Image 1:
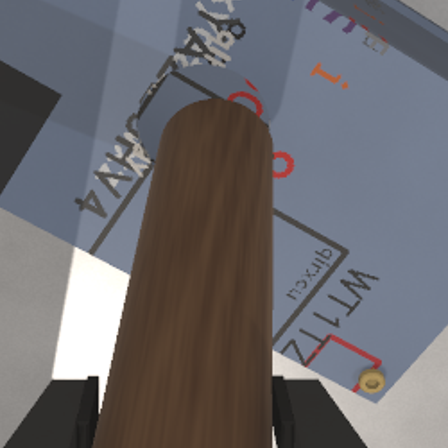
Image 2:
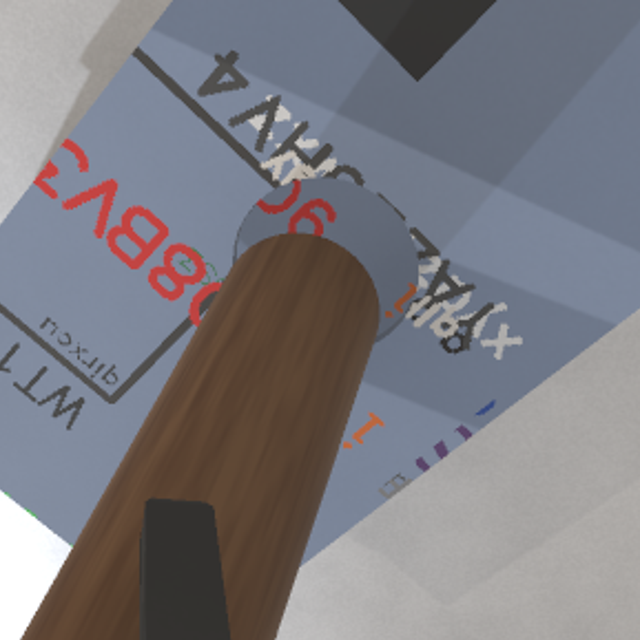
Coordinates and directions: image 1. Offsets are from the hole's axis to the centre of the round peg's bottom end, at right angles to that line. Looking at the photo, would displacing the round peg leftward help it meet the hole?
Yes
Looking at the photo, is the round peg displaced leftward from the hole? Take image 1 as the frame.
No
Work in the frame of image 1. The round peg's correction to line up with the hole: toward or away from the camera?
Toward
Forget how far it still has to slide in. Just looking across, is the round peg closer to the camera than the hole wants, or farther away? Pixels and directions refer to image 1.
farther away
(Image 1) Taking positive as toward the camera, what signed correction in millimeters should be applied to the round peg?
+1.6 mm
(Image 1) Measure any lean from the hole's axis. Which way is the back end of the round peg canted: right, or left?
It's canted left.
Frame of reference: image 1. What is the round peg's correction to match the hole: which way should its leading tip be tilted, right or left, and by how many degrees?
Left, 3 degrees
